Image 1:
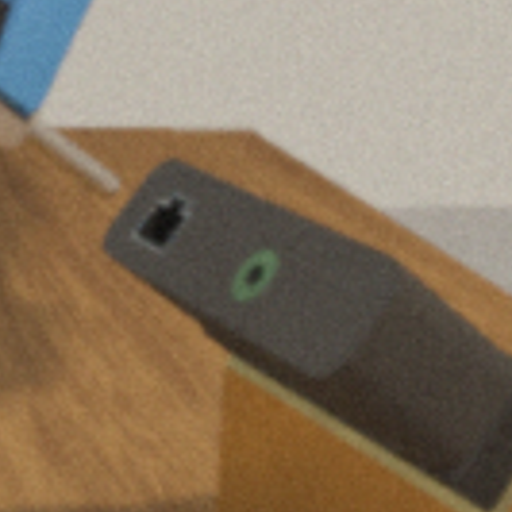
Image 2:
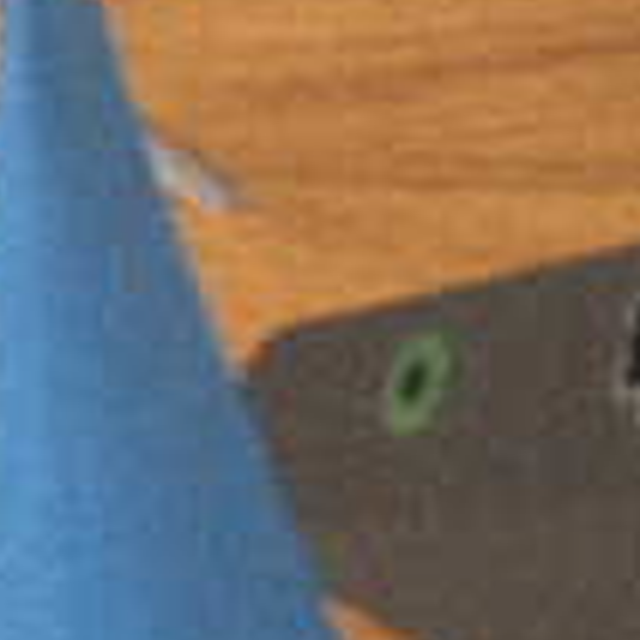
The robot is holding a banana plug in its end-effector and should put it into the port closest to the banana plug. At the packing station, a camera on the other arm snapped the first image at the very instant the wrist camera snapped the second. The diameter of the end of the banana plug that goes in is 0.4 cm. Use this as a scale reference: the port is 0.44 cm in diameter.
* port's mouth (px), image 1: x=254, y=275
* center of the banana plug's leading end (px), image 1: x=113, y=191
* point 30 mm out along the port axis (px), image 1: x=119, y=167
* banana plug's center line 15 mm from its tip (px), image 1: x=39, y=135
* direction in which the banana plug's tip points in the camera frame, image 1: [0.64, 0.58, 0.51]
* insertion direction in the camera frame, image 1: [0.61, 0.58, 0.54]
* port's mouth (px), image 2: x=414, y=382
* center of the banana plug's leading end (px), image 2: x=233, y=200
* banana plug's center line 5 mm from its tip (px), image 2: x=188, y=170
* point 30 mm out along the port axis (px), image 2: x=144, y=215
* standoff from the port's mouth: 0.0253 m
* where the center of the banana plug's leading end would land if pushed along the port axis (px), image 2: x=464, y=344
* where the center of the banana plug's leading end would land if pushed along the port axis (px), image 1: x=225, y=279

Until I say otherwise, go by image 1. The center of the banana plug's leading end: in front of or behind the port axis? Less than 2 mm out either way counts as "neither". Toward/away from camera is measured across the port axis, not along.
behind

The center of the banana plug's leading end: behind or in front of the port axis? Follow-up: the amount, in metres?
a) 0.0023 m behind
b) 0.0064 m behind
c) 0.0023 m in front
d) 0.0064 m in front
b

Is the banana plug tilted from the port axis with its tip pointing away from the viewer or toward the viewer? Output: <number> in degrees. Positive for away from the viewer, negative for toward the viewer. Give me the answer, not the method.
-2

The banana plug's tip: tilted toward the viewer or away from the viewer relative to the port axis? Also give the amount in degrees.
2° toward

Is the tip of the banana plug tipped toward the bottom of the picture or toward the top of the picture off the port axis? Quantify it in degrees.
1° up

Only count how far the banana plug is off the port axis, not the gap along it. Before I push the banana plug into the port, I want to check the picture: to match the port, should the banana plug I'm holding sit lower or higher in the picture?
higher

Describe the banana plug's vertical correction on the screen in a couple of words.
Move it up
